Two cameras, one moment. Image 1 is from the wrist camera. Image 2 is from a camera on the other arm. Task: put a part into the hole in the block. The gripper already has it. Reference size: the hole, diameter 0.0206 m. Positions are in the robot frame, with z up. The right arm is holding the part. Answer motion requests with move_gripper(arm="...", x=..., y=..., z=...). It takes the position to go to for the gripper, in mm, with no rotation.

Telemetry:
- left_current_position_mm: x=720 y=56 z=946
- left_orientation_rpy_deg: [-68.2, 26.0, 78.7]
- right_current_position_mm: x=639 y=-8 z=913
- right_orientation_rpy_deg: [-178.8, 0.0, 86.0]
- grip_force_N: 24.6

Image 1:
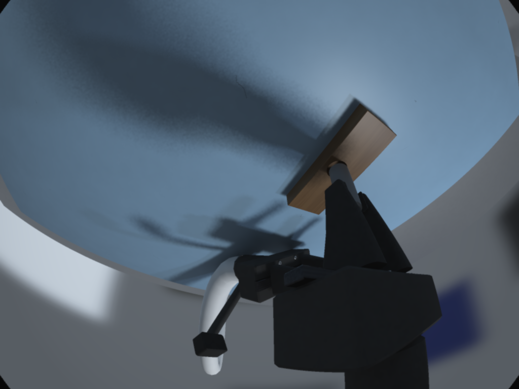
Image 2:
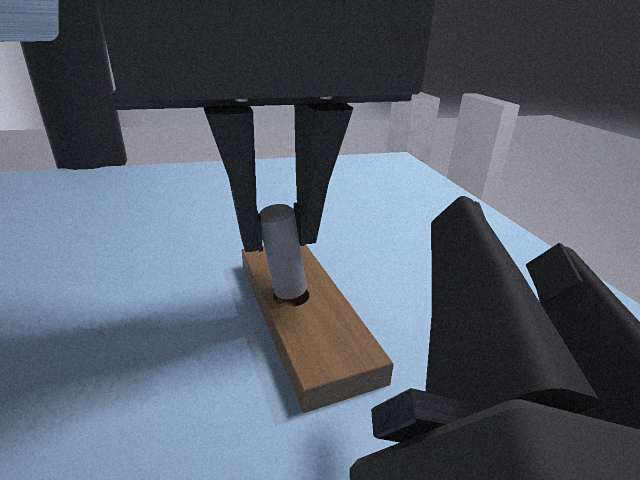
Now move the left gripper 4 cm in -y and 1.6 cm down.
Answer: move_gripper(arm="left", x=720, y=16, z=930)
